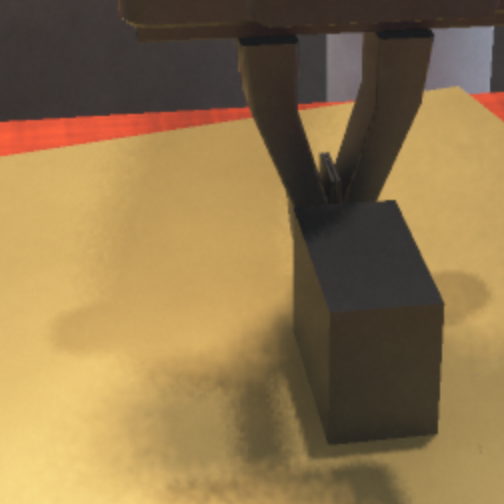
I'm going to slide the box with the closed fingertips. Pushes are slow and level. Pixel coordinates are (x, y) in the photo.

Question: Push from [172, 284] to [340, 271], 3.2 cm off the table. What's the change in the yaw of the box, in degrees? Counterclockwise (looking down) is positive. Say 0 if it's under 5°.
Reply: -15
